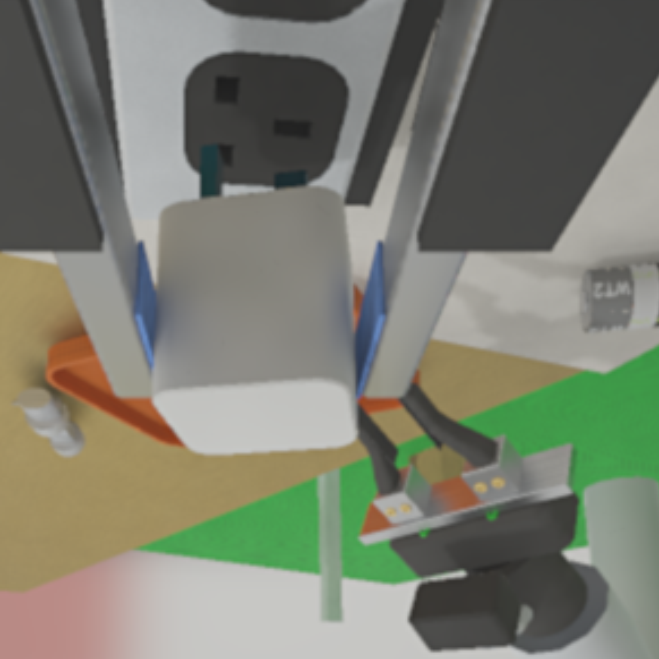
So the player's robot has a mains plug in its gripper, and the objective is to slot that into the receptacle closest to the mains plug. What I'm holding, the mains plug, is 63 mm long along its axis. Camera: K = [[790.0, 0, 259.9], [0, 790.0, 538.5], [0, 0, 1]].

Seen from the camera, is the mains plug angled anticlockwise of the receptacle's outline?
Yes
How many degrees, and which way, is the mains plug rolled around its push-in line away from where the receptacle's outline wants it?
16° counterclockwise.
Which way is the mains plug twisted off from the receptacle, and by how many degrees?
Counterclockwise, 16°
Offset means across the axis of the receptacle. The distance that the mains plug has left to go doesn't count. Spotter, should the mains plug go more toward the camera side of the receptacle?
No
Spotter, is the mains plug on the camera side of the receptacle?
Yes
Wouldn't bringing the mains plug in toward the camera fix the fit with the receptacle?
No
